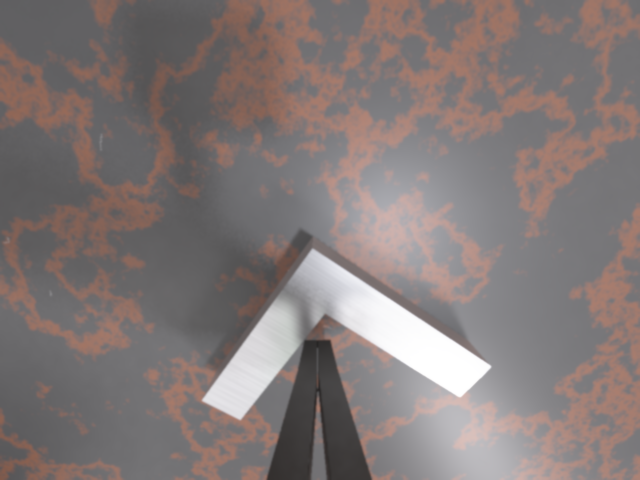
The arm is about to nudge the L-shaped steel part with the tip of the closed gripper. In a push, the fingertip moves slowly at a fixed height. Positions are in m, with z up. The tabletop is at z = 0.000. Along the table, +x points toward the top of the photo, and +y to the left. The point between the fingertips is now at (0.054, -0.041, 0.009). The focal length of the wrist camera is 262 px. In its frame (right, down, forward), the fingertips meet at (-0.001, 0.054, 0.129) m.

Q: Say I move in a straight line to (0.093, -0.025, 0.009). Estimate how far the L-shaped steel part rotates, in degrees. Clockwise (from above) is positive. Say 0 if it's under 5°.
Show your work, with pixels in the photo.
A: The push goes from (317, 349) to (282, 276).
In the photo, it goes mostly up.
The center of mass is at (335, 329).
The push's line passes left of the center of mass.
Pushing up, left of the center of mass, turns it clockwise.
Answer: 25
